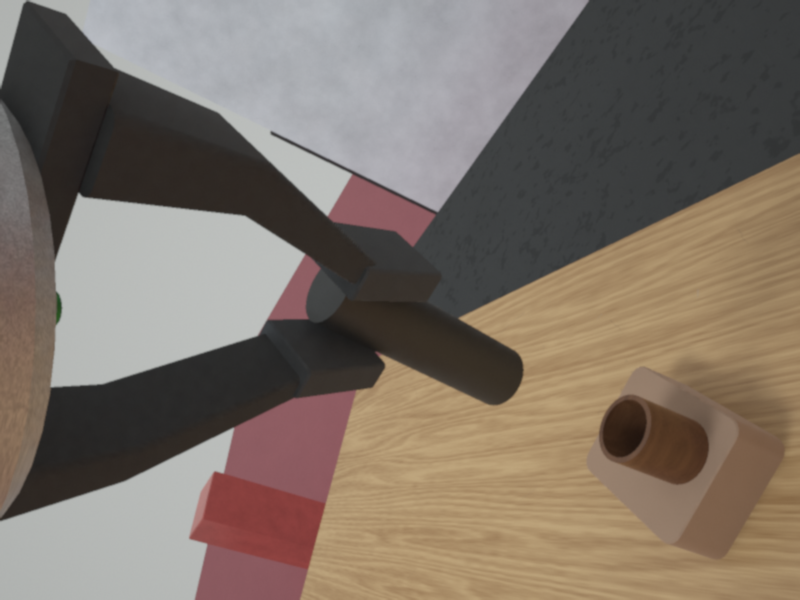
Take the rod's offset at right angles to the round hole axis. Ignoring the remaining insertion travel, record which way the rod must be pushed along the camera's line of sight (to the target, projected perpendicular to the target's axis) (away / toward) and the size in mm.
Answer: Toward, 0.9 mm
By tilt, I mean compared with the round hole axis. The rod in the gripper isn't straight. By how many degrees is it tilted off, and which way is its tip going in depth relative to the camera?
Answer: 16°, tip away from the camera
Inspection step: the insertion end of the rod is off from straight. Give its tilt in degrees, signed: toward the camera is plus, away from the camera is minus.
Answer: -16°
